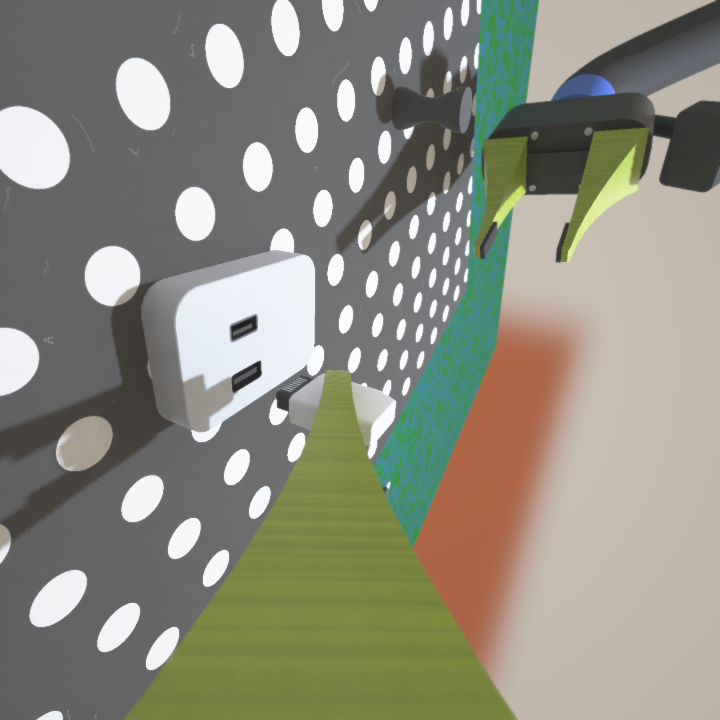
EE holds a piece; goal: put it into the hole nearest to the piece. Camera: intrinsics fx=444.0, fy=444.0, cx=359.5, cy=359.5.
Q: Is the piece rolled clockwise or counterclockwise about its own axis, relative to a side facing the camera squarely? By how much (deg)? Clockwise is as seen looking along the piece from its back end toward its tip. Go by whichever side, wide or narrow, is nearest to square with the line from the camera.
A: counterclockwise, 36 deg
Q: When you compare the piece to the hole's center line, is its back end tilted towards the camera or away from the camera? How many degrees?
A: 0 deg
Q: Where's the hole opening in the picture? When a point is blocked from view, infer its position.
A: (247, 376)
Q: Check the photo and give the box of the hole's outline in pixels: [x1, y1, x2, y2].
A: [231, 359, 262, 394]
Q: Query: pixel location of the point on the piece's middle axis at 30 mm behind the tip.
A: (367, 417)
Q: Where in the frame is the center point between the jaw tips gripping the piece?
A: (336, 398)
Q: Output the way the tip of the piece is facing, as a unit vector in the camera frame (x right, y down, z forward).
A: [-0.88, -0.25, 0.40]
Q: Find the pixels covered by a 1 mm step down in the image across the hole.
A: 2.8
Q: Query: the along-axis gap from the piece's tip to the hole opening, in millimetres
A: 18 mm
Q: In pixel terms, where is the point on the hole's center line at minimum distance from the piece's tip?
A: (289, 390)
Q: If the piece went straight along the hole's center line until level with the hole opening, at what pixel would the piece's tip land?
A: (247, 376)
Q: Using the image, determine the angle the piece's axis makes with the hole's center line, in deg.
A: 0 deg
